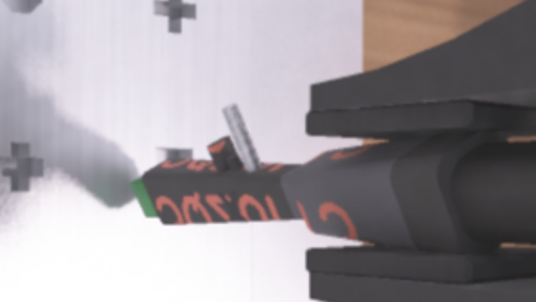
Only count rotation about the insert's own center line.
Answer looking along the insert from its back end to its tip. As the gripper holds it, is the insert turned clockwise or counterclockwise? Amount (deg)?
Counterclockwise, 27°
